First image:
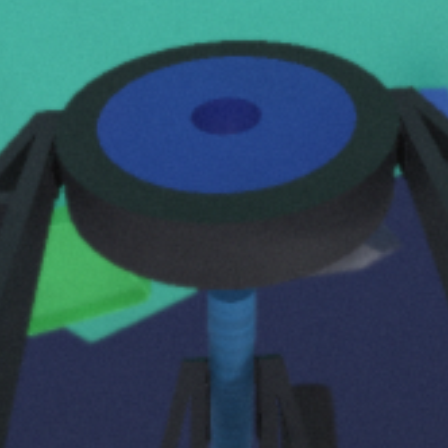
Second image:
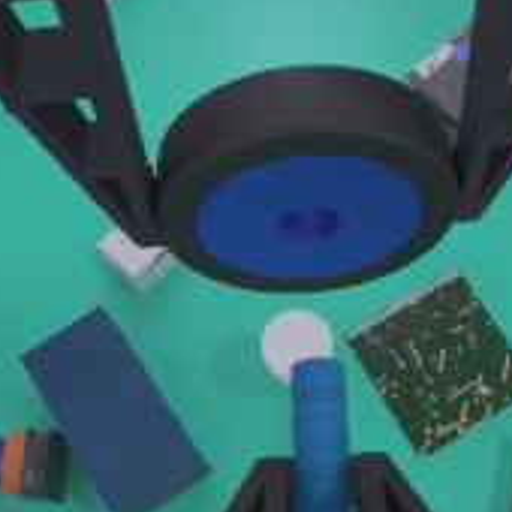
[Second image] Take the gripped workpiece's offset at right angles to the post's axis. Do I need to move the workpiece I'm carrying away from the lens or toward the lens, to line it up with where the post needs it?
I need to move it away from the lens.

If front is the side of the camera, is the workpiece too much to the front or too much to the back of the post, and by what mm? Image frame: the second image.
Too much to the front, 2.0 mm.

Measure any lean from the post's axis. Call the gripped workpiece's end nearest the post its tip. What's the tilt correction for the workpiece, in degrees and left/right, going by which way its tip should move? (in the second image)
2° left

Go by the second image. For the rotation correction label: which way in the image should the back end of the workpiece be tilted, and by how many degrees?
Right, 2°
